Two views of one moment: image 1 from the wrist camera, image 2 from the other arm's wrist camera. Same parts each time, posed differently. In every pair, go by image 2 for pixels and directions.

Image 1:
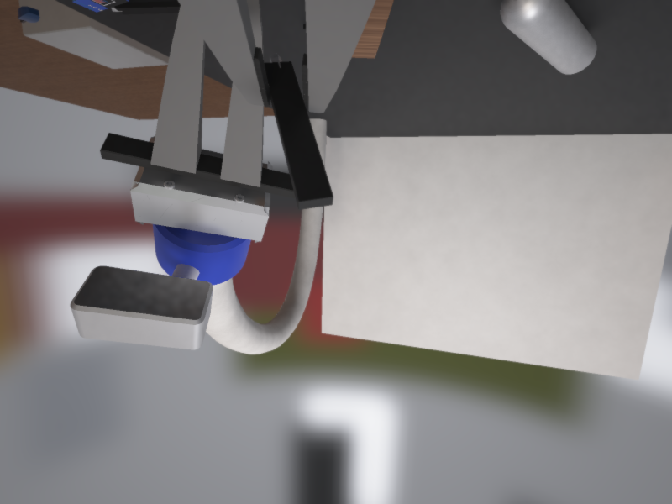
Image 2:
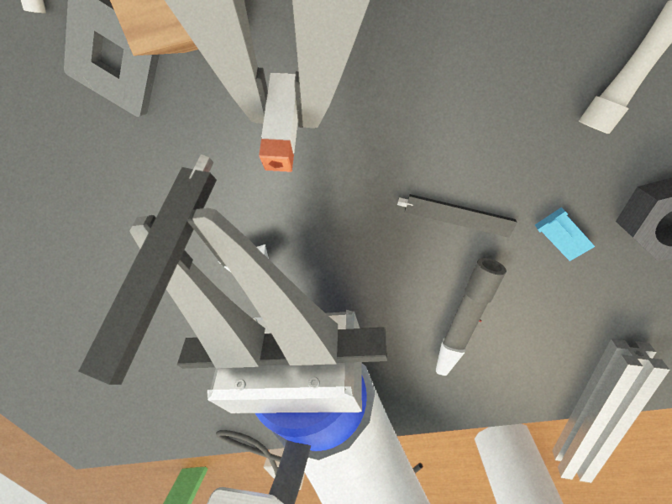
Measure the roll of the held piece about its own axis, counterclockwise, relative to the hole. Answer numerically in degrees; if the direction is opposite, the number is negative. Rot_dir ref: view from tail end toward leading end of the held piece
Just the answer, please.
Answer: 11
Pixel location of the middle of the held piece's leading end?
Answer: [206, 158]
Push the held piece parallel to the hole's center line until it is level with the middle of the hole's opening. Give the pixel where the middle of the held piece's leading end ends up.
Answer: [207, 155]

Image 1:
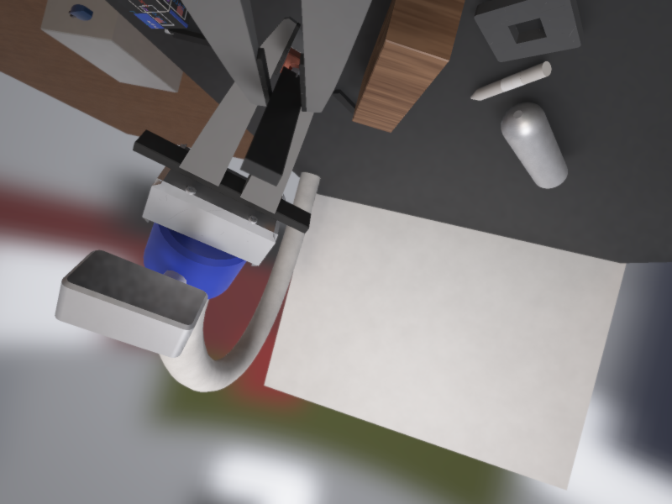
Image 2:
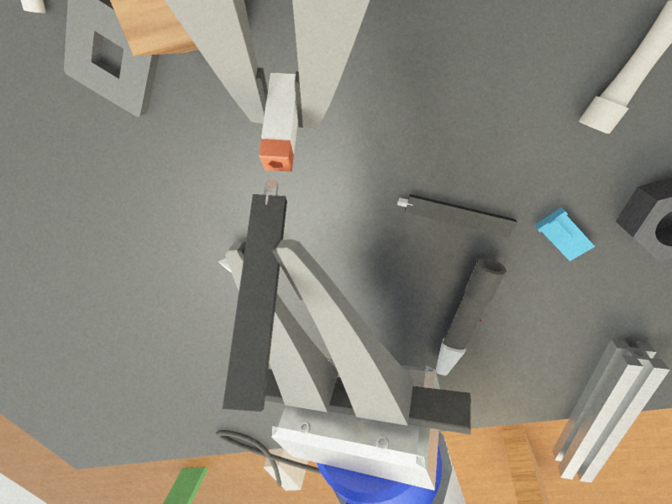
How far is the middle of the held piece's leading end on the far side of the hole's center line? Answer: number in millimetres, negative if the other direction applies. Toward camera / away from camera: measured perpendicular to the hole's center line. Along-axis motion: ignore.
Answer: 1.4
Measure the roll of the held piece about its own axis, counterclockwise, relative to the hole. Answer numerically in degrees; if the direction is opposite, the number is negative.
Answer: 0
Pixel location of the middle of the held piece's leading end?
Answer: [272, 182]
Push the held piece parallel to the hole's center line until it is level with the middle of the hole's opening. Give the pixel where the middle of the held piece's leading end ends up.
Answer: [274, 166]

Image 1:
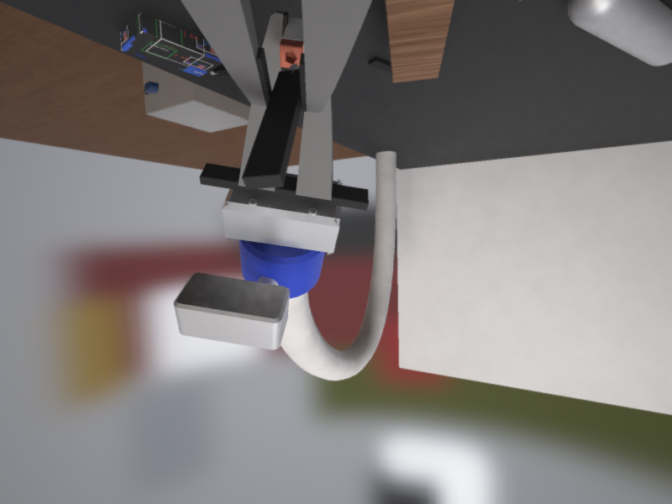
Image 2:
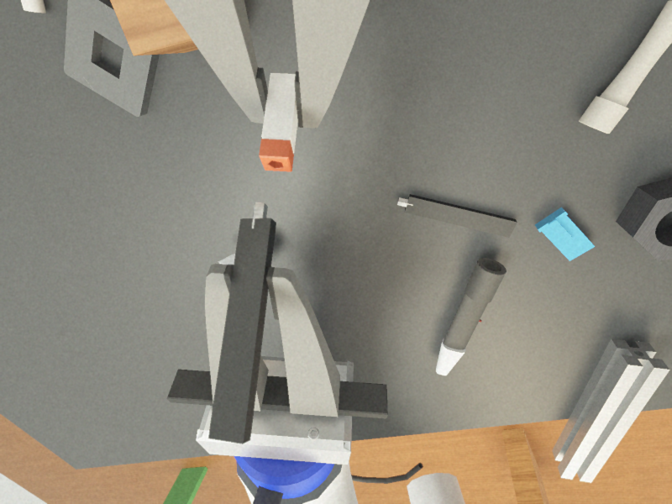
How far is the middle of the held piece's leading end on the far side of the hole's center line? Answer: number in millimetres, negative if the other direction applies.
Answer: 2.3
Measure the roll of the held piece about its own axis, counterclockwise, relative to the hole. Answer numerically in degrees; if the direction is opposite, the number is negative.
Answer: 14
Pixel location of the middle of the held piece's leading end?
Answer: [260, 204]
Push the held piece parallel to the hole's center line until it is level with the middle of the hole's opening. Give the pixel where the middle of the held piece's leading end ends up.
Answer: [265, 166]

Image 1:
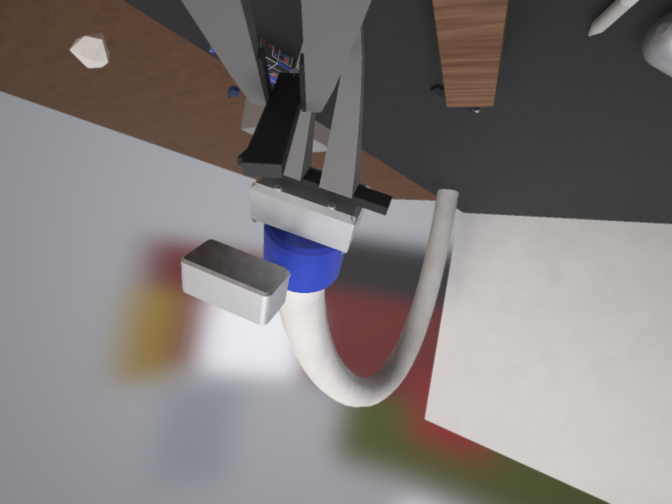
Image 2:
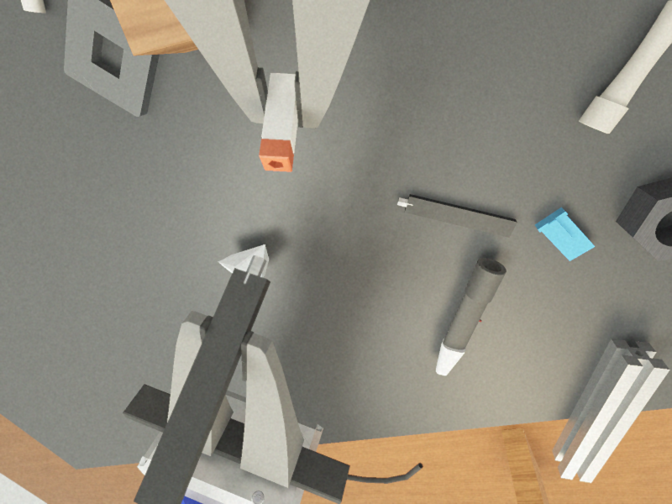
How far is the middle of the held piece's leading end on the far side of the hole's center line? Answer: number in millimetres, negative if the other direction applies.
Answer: -1.1
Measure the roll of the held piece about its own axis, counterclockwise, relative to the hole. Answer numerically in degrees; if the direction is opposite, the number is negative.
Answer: 4
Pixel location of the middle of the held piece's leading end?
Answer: [259, 257]
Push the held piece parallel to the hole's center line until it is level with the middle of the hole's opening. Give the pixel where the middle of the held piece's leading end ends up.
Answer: [272, 162]
